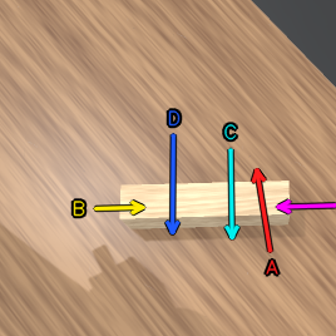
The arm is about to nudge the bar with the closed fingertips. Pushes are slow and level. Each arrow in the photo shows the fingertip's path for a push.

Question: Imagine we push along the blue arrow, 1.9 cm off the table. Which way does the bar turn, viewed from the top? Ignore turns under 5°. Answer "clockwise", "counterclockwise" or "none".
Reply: counterclockwise
